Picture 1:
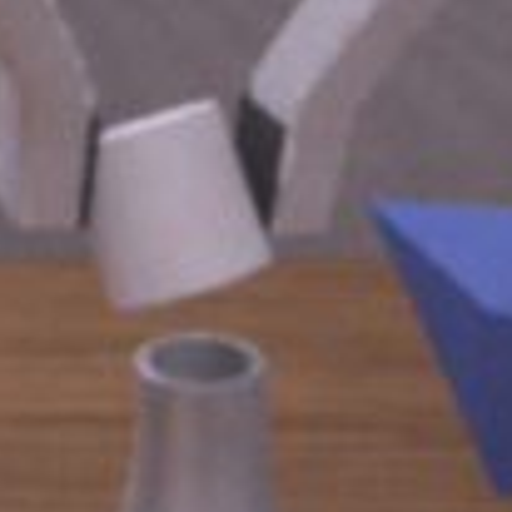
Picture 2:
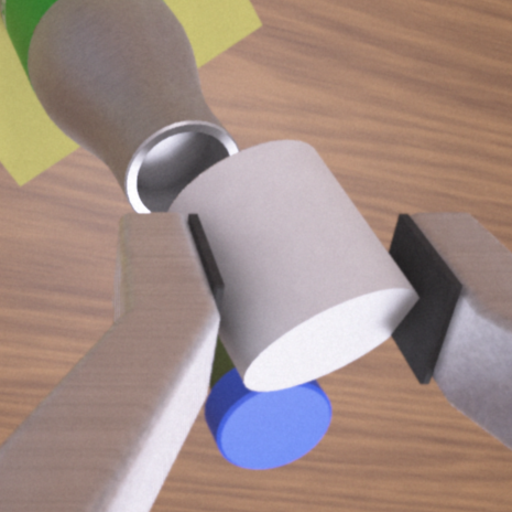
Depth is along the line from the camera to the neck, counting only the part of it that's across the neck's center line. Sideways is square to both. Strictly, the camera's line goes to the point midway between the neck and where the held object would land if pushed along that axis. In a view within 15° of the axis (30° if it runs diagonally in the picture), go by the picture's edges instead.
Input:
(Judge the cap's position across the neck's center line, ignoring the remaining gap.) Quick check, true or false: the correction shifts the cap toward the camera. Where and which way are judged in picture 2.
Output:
False
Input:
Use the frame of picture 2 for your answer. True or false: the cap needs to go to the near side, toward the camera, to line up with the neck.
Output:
False
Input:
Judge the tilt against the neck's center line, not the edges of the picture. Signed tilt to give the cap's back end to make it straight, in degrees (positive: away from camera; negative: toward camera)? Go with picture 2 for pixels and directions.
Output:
-25°
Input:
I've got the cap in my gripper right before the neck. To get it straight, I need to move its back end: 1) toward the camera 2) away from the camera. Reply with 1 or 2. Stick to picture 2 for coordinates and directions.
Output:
1
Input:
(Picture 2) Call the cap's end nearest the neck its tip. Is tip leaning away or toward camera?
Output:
toward
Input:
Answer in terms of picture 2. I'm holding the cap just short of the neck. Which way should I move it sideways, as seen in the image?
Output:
Left.
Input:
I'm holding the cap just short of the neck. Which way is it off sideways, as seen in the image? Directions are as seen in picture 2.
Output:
Right.
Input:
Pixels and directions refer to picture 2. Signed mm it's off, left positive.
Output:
-4.4 mm
